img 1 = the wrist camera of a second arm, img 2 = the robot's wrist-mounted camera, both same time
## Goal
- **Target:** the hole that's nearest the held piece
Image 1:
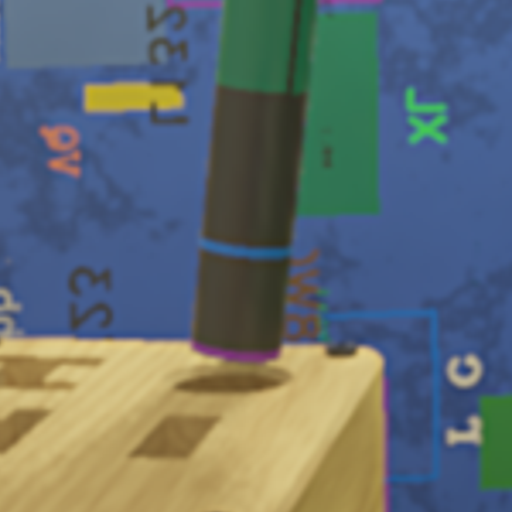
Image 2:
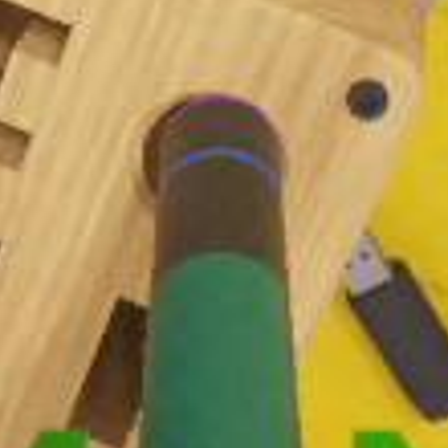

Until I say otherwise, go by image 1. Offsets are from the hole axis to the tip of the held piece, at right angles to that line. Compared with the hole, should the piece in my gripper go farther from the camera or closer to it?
It should go closer to the camera.

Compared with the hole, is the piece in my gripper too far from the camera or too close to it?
It's too far from the camera.

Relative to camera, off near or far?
Far

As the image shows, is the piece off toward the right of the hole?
Yes

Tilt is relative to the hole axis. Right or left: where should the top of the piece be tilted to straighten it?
left

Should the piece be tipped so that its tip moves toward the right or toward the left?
Its tip should move toward the right.
